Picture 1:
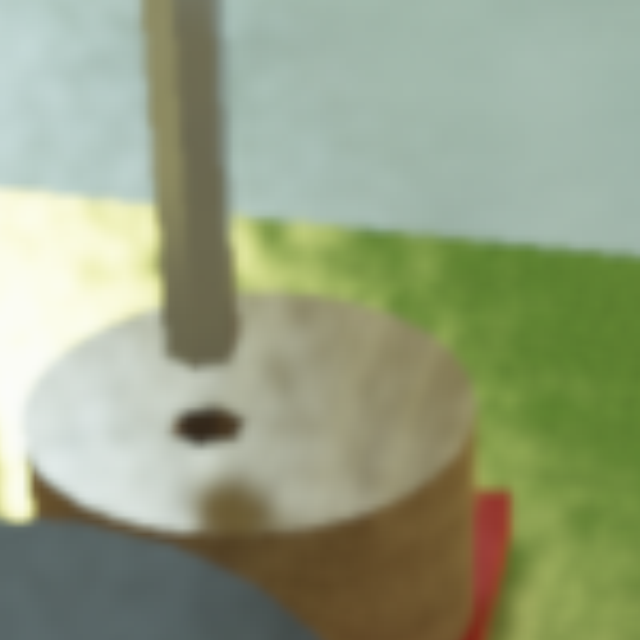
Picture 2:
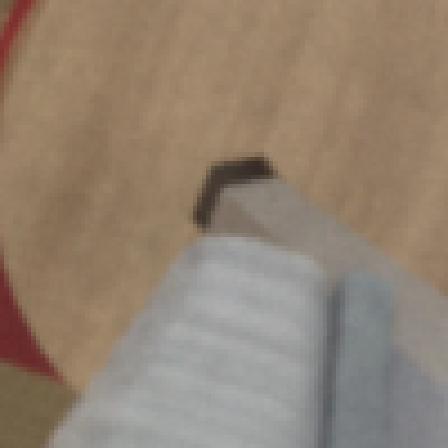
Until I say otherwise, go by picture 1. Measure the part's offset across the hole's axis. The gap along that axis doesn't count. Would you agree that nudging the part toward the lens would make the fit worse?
Yes
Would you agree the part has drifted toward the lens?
Yes
